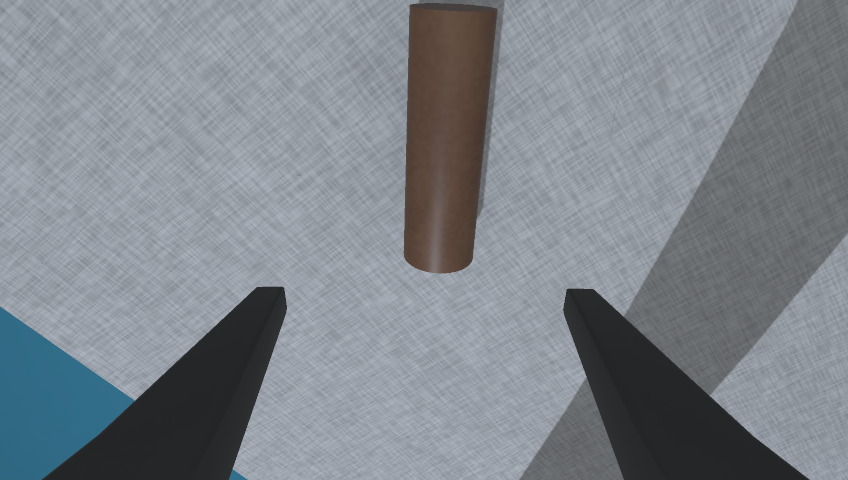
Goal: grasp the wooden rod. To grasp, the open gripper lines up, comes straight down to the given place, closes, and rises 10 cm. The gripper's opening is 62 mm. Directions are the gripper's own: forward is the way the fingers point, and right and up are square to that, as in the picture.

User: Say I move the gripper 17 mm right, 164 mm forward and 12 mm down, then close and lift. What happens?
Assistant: It's held firmly, and lifts cleanly.

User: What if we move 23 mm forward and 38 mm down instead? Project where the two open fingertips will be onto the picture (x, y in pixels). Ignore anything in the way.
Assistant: (319, 357) and (527, 358)

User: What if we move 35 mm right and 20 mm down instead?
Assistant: (441, 367) and (696, 368)

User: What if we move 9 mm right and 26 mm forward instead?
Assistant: (342, 241) and (575, 243)

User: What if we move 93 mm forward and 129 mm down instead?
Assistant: (359, 399) and (482, 399)

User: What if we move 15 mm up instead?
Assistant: (277, 239) and (575, 241)

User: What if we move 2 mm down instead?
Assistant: (286, 303) and (563, 305)

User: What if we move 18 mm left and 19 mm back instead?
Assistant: (166, 356) and (494, 358)

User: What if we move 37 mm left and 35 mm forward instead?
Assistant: (181, 224) and (402, 226)
